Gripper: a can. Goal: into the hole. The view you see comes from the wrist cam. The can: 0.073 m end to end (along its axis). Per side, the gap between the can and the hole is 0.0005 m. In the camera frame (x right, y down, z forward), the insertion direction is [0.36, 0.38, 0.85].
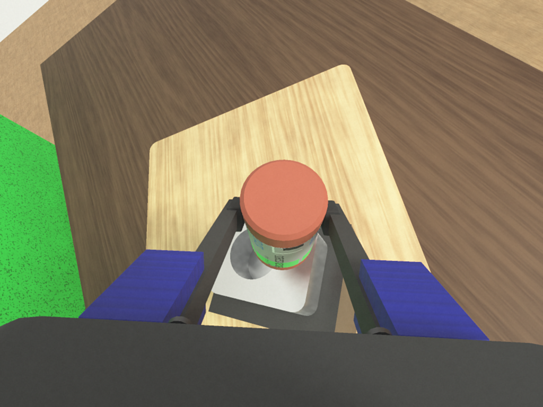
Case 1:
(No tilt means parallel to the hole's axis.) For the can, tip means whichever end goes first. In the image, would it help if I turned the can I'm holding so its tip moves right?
Yes

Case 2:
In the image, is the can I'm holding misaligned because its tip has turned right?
No
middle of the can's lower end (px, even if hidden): (282, 240)
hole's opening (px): (253, 252)
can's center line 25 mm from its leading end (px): (282, 229)
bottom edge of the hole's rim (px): (253, 279)
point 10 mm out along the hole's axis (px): (248, 248)
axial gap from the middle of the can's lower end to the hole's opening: 2.2 cm
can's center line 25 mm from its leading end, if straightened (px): (267, 228)
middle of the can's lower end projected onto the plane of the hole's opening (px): (292, 249)
